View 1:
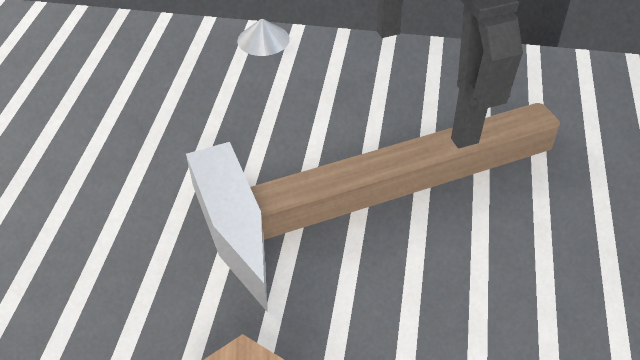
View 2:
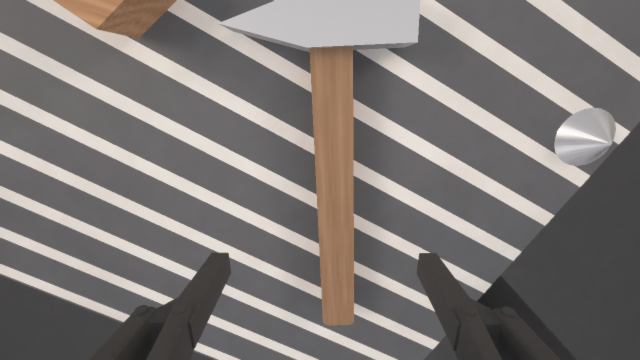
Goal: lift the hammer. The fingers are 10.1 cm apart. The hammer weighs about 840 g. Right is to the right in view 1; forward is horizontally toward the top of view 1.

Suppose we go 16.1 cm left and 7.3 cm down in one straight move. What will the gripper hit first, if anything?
The hammer
